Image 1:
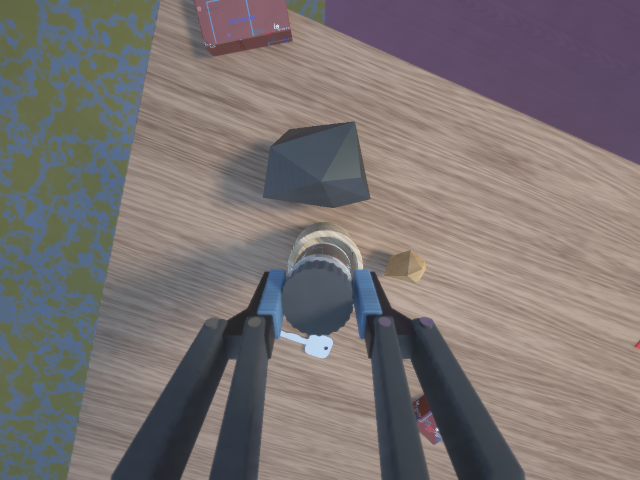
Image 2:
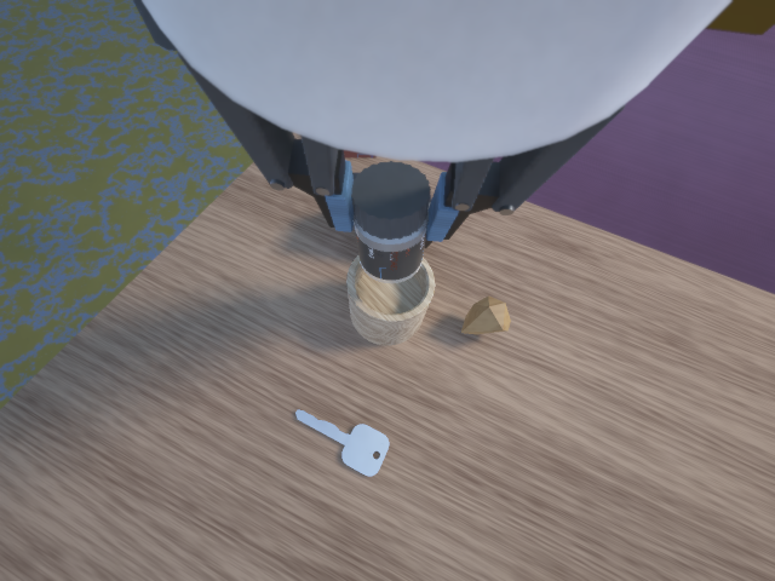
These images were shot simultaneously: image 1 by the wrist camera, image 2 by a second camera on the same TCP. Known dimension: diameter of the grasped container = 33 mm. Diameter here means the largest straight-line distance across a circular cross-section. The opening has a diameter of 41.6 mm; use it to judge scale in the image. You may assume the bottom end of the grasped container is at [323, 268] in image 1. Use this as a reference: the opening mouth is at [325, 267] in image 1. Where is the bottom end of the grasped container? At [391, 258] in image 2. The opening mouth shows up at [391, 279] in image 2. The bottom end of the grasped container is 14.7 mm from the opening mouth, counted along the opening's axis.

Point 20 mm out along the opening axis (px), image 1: [326, 277]
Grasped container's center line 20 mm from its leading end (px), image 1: [321, 279]
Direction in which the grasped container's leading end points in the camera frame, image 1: [0.06, -0.22, 0.97]
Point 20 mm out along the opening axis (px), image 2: [394, 260]
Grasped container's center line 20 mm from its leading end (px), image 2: [390, 234]
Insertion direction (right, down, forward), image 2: [-0.07, 0.45, 0.89]
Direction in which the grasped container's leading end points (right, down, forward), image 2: [0.01, 0.46, 0.89]
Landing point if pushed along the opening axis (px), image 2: [389, 273]
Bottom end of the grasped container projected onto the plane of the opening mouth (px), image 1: [323, 261]
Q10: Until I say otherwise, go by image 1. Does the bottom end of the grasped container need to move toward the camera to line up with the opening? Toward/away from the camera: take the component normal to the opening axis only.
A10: No
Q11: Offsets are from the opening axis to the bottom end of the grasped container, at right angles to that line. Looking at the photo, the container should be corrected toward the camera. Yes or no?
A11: No
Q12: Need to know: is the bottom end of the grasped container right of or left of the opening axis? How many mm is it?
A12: 1.2 mm left
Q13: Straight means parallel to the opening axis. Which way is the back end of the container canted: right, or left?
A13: It's canted left.
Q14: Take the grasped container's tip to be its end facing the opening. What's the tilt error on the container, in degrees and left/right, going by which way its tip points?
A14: 4.2° right
